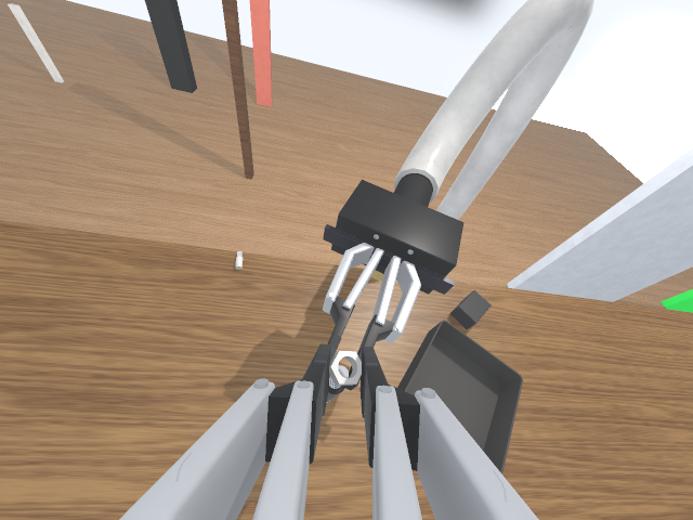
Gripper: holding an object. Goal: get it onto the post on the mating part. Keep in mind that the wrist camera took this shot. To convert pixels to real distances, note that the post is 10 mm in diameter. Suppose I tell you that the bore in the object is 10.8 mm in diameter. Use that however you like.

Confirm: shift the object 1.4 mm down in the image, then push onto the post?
No. Tilt the object's back end 9.2 degrees left and 3.2 degrees up in the image, pivoting on its leading end. Then make that move, and slide it straight on.
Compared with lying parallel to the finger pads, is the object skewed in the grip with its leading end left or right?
left
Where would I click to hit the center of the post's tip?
(340, 374)
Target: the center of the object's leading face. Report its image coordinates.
(343, 368)
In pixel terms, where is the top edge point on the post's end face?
(340, 365)
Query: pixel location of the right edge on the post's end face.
(348, 374)
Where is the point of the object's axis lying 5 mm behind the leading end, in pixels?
(345, 367)
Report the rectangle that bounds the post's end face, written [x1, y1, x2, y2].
[332, 365, 348, 383]
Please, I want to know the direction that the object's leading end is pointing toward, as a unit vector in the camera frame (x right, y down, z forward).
[-0.31, 0.47, 0.83]
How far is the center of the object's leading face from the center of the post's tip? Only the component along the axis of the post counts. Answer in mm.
Unclear from nearly end-on: about 0 to 14 mm. A side view would help.
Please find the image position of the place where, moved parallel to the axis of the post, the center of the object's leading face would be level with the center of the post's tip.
(340, 371)
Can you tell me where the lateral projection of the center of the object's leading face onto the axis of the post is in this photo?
(343, 371)
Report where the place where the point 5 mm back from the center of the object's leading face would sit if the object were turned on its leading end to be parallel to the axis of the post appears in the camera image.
(344, 367)
